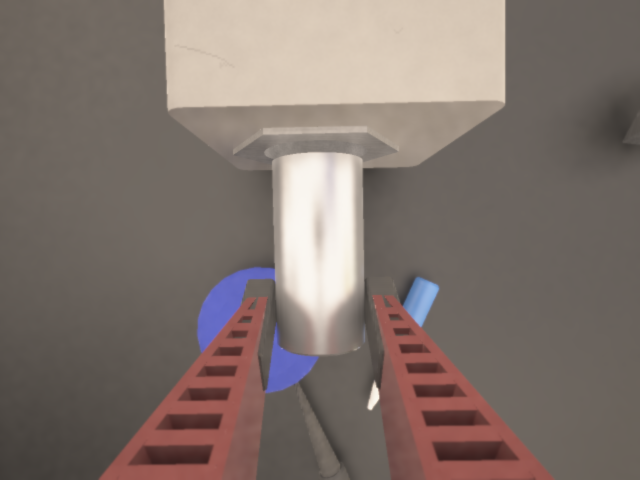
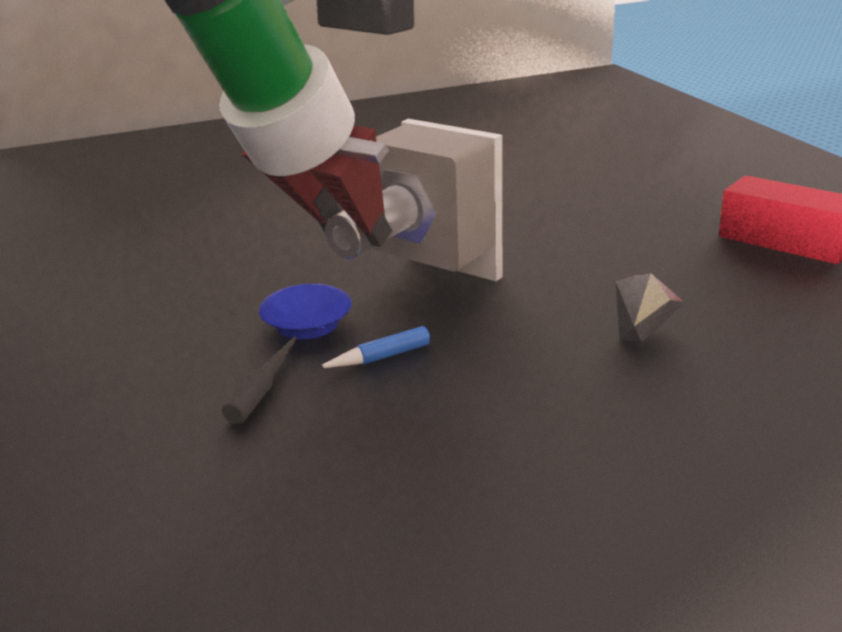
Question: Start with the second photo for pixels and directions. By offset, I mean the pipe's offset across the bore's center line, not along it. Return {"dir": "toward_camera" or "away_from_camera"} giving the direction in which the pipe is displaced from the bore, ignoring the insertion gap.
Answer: {"dir": "toward_camera"}

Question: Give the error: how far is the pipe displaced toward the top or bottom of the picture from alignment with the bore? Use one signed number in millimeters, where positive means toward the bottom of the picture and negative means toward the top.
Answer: -1.0 mm
